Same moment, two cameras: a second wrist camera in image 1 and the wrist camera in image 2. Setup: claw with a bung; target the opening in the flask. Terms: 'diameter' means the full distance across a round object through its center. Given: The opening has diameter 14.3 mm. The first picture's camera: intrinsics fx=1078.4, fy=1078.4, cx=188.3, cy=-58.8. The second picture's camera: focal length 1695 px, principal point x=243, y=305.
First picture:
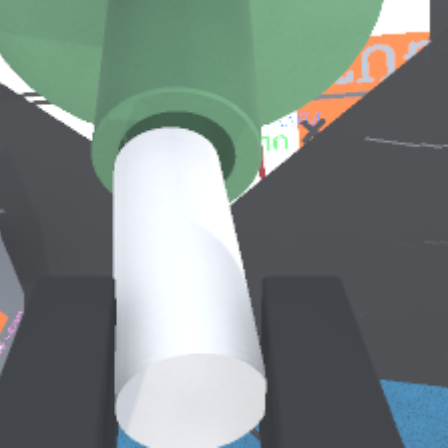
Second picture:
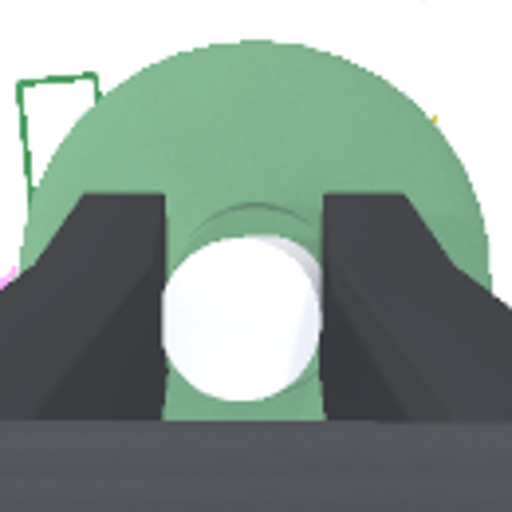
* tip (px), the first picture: x=166, y=167
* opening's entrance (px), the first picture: x=176, y=156
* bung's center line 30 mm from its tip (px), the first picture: x=190, y=380
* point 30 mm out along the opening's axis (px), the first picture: x=173, y=367
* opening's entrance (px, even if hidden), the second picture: x=257, y=303
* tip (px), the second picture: x=268, y=294
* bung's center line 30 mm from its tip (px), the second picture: x=242, y=317
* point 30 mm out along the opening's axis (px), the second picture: x=259, y=328
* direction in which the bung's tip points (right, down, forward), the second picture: [0.09, -0.08, 0.99]
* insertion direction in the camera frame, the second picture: [0.00, -0.08, 1.00]
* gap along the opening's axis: 1 mm
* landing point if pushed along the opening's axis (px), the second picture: x=268, y=293
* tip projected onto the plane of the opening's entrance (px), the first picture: x=166, y=163
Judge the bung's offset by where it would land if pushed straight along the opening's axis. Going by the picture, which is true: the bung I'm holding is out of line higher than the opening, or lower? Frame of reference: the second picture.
higher
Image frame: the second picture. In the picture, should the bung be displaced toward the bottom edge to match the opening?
Yes
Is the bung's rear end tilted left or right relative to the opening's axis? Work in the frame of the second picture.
left
